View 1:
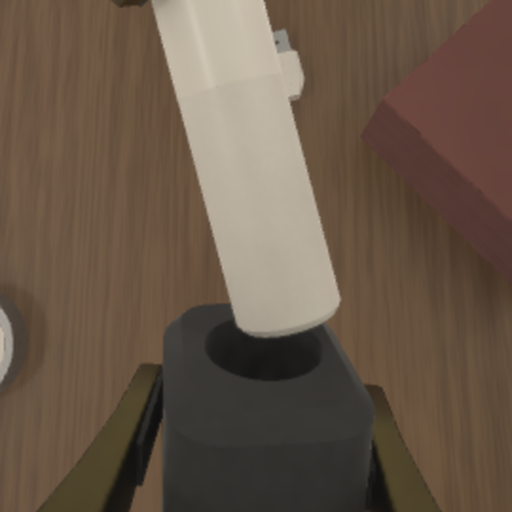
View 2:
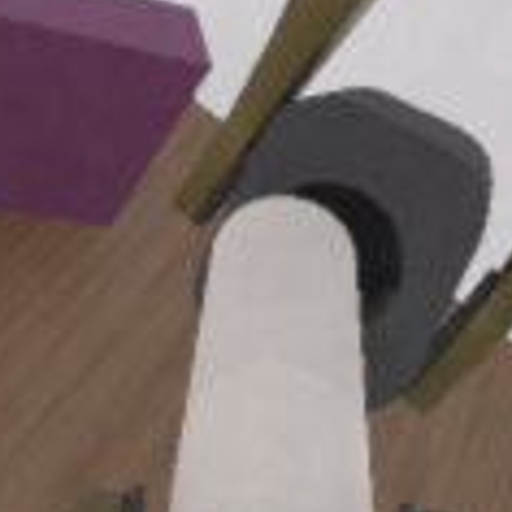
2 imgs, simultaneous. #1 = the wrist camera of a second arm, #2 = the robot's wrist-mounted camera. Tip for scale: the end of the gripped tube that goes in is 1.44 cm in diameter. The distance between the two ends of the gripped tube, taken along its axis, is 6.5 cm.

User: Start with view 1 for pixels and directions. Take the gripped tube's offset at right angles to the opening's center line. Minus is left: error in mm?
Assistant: 3.3 mm

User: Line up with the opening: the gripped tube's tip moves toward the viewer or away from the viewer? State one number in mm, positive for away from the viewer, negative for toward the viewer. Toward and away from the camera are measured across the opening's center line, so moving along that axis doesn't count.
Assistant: -2.2

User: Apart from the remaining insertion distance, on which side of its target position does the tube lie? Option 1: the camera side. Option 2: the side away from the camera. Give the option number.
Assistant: 2

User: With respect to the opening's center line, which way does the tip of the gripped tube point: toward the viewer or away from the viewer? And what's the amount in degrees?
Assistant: toward, 9 degrees

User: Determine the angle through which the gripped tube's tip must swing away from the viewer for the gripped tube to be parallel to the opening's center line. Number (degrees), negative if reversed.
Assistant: 9

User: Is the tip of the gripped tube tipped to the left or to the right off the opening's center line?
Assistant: right

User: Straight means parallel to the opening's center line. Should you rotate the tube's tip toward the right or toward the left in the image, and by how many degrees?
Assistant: Toward the left, 18°
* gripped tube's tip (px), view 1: [289, 316]
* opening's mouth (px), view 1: [263, 345]
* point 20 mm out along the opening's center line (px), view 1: [270, 202]
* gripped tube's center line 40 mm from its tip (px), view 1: [215, 30]
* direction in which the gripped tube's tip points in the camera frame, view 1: [0.25, 0.97, 0.02]
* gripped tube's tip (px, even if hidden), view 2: [283, 258]
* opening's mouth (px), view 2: [326, 258]
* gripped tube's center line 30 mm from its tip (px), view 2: [274, 431]
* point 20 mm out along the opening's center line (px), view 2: [294, 293]
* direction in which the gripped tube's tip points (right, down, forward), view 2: [0.07, -0.28, 0.96]
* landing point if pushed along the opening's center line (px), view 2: [288, 253]
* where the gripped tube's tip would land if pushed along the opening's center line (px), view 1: [288, 338]

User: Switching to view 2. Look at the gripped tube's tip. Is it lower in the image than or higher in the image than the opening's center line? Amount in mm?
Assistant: higher, 0.4 mm
